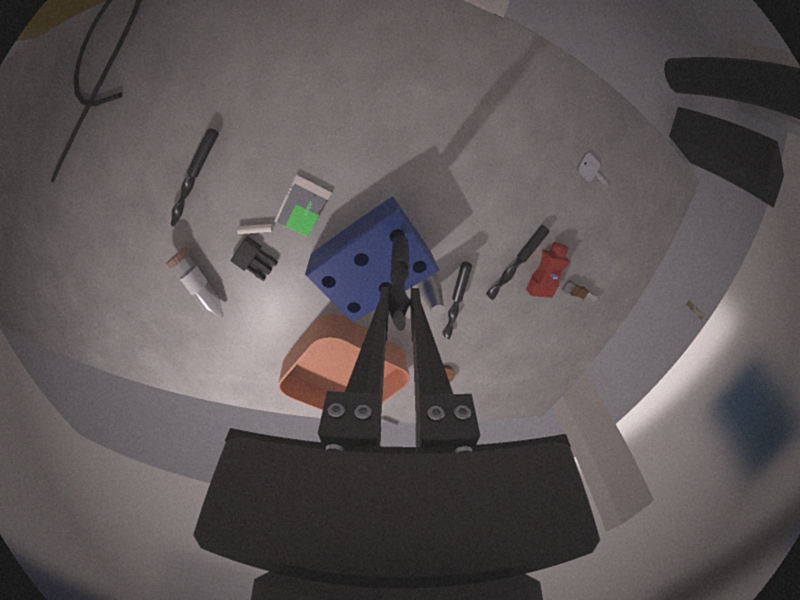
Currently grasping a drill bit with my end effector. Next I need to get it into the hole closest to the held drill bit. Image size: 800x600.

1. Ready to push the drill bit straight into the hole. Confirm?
No. Swing the drill bit's tail end 6° right and 6° away from the camera, pivoting on its leading end. Shift the drill bit 1.3 mm left and 1.9 mm towards the camera. Then guide it straight in.
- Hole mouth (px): (397,236)
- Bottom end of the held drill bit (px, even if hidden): (400,241)
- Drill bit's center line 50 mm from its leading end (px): (400,268)
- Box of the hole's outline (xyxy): [389, 229, 405, 243]
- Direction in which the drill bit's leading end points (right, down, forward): [0.01, -0.54, 0.84]
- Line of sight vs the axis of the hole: 25°
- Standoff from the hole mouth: 7.4 mm
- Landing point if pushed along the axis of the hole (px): (399,237)
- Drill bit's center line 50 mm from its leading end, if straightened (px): (409,273)
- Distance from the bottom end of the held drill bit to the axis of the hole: 2.3 mm
